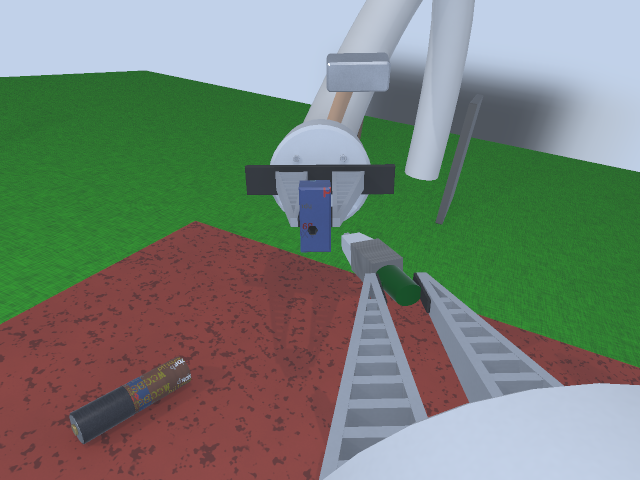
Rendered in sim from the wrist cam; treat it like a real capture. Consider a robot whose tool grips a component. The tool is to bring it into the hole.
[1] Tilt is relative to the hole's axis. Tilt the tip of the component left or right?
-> Right

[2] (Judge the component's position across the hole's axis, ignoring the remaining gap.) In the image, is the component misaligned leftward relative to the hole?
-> No
